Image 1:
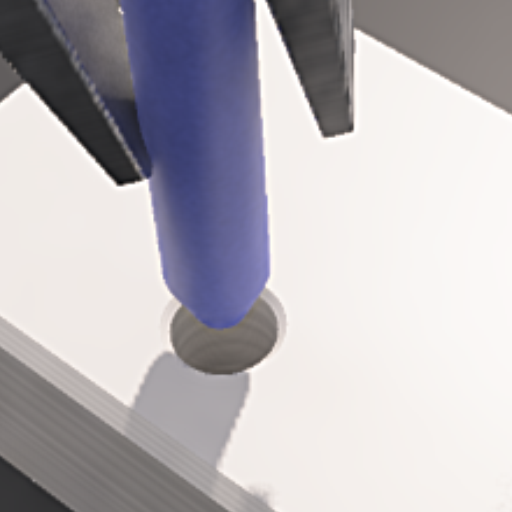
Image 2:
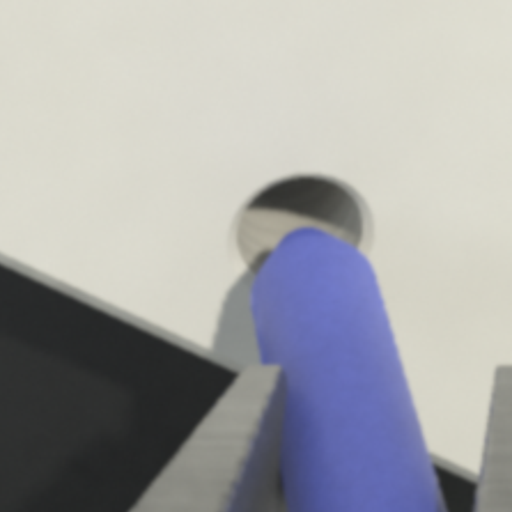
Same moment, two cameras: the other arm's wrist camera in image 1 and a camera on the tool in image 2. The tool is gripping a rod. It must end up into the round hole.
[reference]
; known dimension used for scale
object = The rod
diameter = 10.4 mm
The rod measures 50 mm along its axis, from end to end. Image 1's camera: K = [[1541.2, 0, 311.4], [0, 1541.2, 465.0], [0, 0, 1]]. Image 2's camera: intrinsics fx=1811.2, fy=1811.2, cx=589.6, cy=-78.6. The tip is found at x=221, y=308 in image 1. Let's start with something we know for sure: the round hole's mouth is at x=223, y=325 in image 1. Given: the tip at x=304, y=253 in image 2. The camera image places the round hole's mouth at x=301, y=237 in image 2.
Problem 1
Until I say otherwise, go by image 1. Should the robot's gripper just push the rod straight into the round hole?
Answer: Yes. It's lined up and straight, so guide it straight in.
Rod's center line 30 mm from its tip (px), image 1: x=196, y=82
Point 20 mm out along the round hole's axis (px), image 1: x=208, y=188
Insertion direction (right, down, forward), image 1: [0.02, 0.53, 0.85]
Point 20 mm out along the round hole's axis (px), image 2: x=334, y=374
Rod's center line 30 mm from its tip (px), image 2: x=358, y=478
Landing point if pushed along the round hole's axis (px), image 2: x=300, y=236
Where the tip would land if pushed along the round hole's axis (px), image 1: x=222, y=324
